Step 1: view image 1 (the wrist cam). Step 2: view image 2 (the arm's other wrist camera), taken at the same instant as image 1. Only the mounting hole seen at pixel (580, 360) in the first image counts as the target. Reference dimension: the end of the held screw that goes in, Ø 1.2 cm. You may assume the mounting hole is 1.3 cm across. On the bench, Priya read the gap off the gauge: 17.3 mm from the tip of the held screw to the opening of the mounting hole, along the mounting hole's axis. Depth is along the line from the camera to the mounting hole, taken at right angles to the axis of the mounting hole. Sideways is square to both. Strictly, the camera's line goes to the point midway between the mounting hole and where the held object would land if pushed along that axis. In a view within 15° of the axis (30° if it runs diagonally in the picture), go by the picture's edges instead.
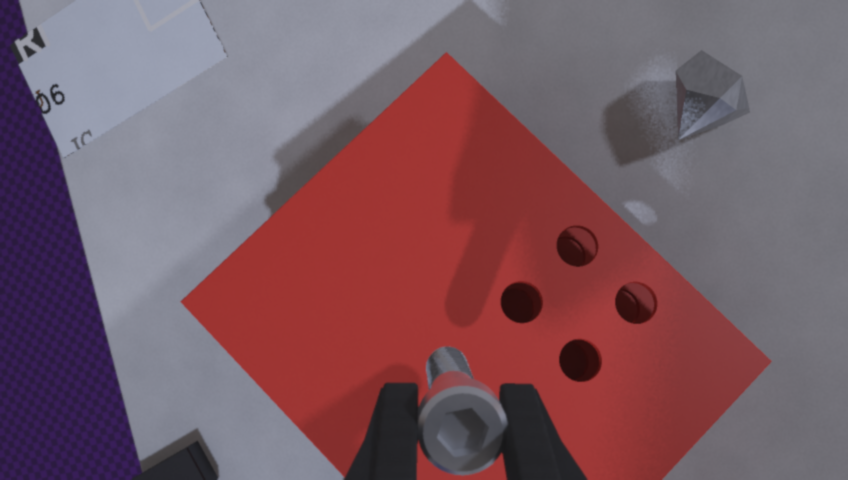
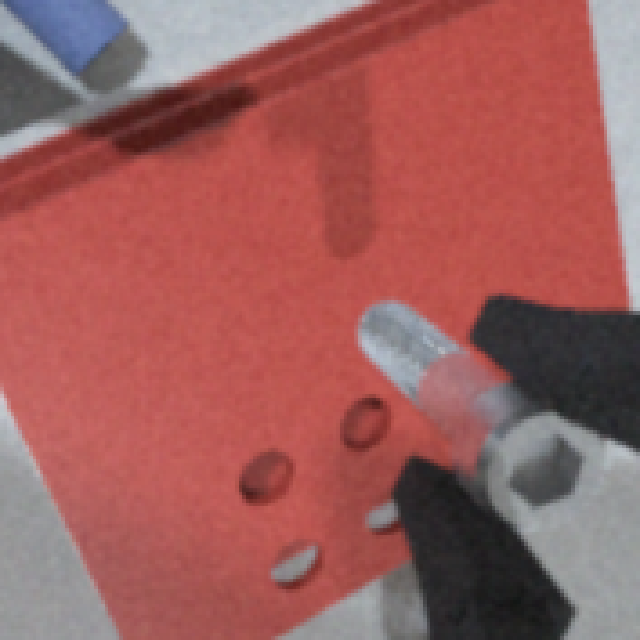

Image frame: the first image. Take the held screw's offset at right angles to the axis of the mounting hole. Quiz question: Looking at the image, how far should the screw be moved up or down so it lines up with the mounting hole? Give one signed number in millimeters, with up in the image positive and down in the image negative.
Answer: +2.0 mm
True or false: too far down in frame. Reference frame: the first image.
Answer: True
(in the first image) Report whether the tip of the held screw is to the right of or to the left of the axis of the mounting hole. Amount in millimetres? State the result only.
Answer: left, 40.7 mm
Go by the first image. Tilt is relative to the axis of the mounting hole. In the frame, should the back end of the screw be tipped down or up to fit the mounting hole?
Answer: up
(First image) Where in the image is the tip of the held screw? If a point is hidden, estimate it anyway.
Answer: (446, 366)
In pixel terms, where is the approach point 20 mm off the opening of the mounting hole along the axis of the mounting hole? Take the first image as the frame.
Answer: (594, 359)
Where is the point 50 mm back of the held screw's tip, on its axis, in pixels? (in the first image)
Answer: (459, 417)
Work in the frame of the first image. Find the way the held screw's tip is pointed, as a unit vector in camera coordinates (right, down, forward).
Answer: [-0.03, -0.06, 1.00]
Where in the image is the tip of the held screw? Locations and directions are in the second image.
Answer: (386, 329)
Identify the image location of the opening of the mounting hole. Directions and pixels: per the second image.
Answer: (267, 478)
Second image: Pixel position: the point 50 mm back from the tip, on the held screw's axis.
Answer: (509, 438)
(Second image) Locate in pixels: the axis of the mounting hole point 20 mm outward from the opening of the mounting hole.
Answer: (312, 529)
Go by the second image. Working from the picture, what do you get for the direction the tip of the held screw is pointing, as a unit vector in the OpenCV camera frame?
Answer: [-0.18, -0.25, 0.95]
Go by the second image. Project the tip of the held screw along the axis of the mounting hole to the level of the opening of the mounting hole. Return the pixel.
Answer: (341, 300)
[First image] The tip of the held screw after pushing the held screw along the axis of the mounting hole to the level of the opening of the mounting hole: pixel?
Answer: (445, 367)
